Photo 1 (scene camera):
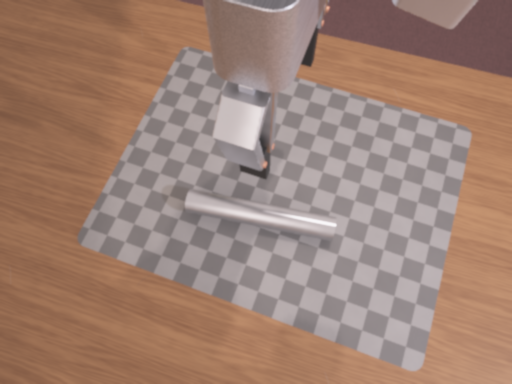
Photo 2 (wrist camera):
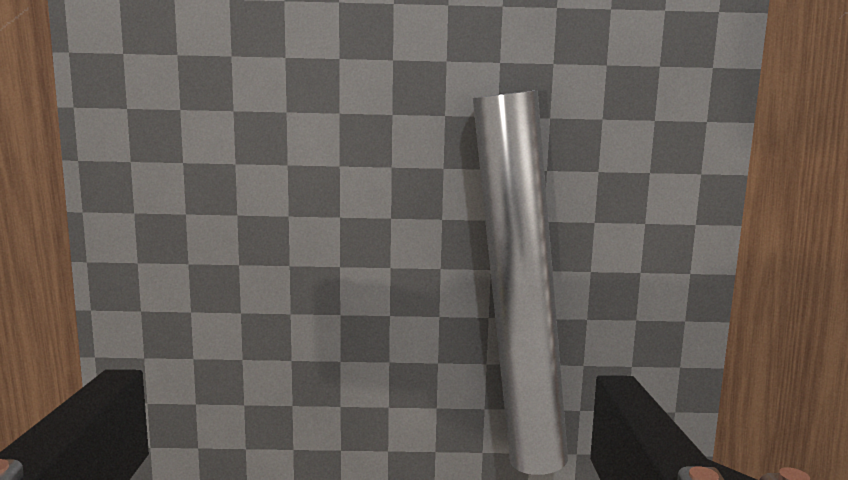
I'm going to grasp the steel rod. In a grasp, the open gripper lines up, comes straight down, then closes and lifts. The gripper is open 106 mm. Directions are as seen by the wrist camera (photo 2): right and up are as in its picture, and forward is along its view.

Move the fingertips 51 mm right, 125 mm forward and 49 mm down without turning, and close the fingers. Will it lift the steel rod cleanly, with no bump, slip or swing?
No
